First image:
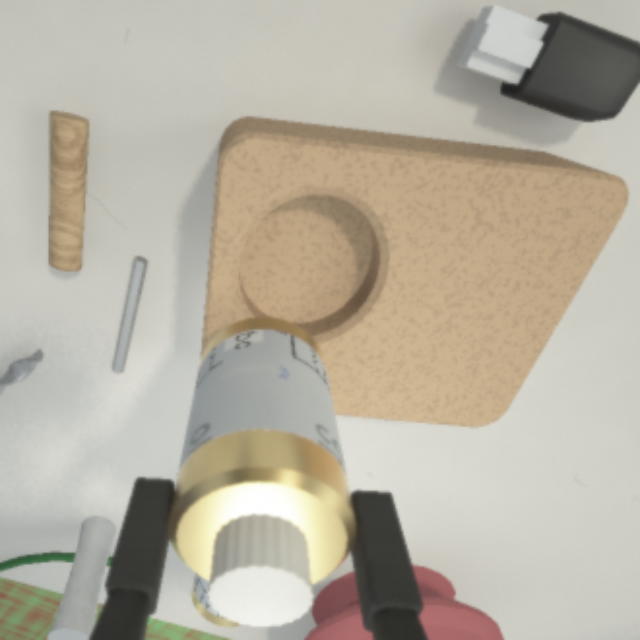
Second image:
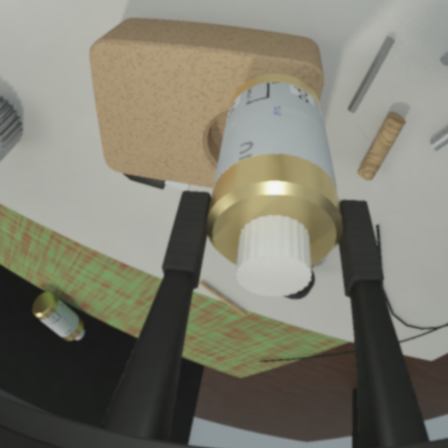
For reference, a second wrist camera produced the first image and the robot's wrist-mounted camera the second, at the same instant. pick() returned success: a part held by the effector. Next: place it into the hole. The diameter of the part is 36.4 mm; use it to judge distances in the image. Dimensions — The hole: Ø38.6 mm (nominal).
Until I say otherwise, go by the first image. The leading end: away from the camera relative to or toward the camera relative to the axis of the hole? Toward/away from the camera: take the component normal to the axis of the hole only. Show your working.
The first image: leading end at (261, 373), hole at (309, 274)
The second image: leading end at (275, 113), hole at (247, 147)
Let g be the gap along the axis, d the offset away from the first image's camera, and s the offset to the right in the first image
s ≈ -18.6 mm
In the first image it looks 19.5 mm out along the axis: 0.37 g + 0.92 d + 0.16 s = 19.5
In the second image it looks -15.6 mm out along the axis: 0.59 g - 0.73 d + 0.34 s = -15.6
Solving: g = 9.7 mm, d = 20.5 mm
Answer: away
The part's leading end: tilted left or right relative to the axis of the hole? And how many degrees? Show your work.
Leading end at (261, 373)
50 mm back along its center line: (260, 492)
If it were straight, that would be at (274, 492)
The difference has a component of 13.4 px left
At about 4.66 px/mm, that's 13.4 / 4.66 = 2.9 mm
Its back end leans asin(2.9 / 50) = 3° that way, so its leading end points right
Answer: right, 3°
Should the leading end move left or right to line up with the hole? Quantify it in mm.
right, 18.6 mm
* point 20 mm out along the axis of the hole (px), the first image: (320, 304)
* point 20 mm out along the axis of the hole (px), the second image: (241, 174)
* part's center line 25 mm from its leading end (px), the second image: (275, 150)
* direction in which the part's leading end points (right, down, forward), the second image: [0.08, -0.65, 0.75]
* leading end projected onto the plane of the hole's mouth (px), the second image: (276, 101)
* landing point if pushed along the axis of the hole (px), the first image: (259, 356)
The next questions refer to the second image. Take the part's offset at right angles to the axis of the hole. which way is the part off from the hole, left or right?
right
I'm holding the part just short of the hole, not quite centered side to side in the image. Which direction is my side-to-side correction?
Leftward.
